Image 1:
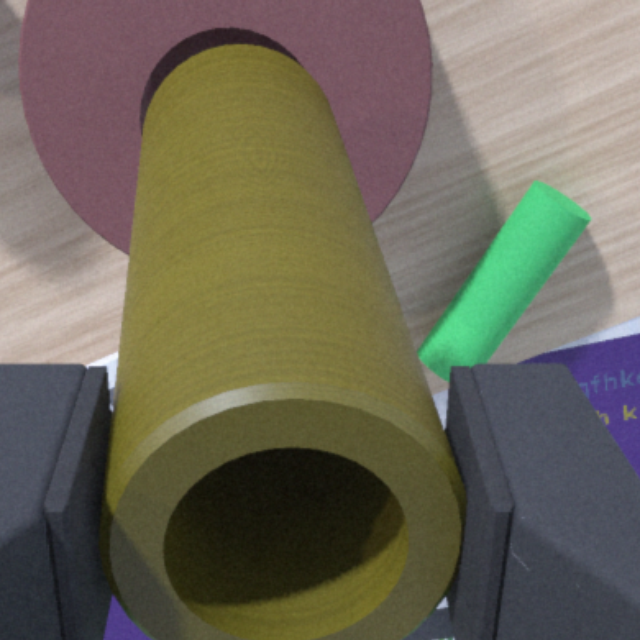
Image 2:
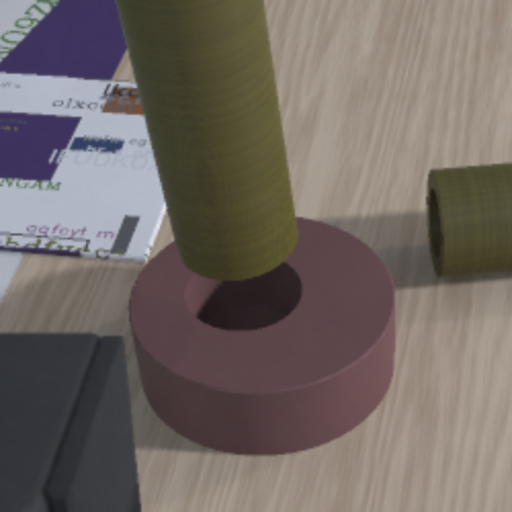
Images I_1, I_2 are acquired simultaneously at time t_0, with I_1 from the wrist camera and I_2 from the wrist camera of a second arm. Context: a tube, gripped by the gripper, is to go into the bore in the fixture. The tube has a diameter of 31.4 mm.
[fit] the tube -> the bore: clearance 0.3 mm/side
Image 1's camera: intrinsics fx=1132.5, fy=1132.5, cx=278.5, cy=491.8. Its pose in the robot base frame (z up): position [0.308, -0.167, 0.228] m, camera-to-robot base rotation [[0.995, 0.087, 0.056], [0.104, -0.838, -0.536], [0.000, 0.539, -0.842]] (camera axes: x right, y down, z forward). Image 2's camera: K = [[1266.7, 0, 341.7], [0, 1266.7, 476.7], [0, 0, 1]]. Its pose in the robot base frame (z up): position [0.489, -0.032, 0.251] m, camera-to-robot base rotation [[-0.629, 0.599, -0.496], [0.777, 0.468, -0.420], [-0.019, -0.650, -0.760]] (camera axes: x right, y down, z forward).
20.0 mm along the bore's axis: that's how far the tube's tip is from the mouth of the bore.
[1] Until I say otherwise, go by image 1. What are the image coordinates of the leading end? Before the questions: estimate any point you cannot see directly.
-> [240, 146]
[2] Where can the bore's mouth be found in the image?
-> [230, 123]
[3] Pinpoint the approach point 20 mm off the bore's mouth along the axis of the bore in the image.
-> [225, 156]
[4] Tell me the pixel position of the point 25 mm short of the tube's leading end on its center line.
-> [246, 202]
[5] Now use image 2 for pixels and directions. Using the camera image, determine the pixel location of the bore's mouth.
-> [243, 290]
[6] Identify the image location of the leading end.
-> [237, 238]
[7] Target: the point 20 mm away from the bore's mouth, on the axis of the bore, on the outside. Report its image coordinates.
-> [237, 231]
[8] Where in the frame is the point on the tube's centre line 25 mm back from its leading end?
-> [221, 159]
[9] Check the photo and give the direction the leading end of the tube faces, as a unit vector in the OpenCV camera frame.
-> [0.09, 0.62, 0.78]
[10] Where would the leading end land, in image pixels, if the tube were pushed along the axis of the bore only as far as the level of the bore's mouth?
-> [243, 297]
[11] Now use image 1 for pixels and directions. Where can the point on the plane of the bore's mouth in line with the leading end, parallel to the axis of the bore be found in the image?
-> [243, 114]
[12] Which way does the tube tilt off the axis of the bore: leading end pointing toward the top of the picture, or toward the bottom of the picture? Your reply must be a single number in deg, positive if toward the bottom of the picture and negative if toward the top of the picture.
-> -2.2
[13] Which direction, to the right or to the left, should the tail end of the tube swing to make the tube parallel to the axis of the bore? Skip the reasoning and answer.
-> Left
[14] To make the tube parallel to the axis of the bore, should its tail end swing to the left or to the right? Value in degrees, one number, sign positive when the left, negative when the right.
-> 3.7
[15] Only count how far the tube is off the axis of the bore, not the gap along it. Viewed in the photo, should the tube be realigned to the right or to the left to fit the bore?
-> Left
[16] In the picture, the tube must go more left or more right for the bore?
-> More left
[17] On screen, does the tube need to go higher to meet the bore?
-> No
